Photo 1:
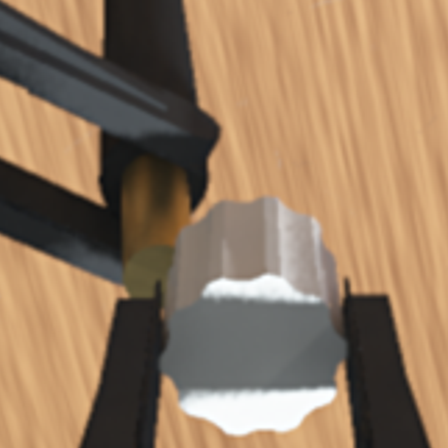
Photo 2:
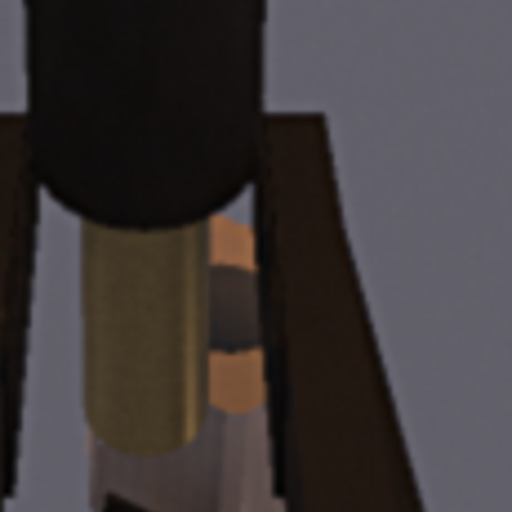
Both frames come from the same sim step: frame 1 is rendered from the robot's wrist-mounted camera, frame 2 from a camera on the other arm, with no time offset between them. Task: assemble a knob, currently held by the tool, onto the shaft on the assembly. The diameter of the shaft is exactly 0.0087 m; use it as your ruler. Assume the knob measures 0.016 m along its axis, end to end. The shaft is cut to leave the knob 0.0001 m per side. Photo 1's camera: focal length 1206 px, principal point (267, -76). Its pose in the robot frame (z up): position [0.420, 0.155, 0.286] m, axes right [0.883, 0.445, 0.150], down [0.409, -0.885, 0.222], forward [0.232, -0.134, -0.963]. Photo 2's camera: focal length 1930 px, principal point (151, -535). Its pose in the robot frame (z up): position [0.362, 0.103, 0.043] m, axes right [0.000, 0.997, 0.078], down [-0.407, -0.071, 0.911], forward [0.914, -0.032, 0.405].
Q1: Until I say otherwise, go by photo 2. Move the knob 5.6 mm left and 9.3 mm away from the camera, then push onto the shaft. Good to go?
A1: Not yet. That move goes the wrong way. Swing the knob's back end 2.6° right and 5.2° away from the camera, pivoting on its leading end. Shift the knob 5.6 mm left and 9.3 mm toward the camera. Then push it straight on.
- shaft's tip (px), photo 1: (160, 277)
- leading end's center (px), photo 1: (252, 269)
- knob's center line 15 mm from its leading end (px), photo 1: (253, 350)
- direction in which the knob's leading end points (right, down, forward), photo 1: [-0.02, -0.29, 0.96]
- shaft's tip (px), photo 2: (145, 401)
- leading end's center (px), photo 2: (224, 307)
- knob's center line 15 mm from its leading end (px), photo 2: (212, 465)
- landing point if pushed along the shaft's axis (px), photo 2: (224, 295)
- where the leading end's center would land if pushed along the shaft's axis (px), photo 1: (251, 264)
